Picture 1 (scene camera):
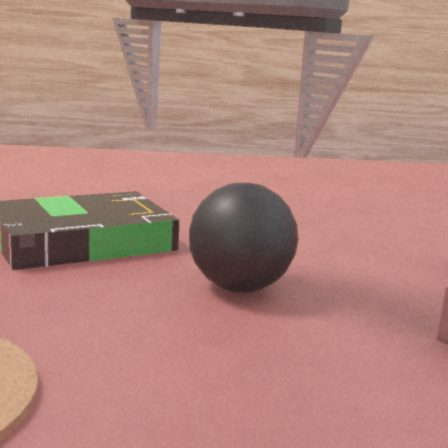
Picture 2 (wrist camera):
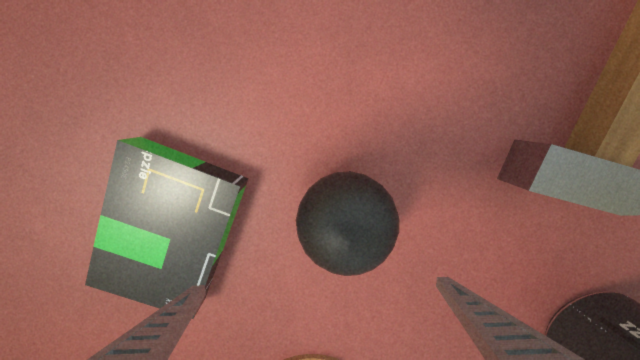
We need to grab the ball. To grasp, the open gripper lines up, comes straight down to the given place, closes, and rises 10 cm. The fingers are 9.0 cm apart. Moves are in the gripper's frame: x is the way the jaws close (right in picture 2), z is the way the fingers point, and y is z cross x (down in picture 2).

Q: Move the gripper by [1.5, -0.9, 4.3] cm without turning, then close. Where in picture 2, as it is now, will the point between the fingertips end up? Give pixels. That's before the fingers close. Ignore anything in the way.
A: [347, 219]

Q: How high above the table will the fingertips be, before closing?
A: 3.4 cm

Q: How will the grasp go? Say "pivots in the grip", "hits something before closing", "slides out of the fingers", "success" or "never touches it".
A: success
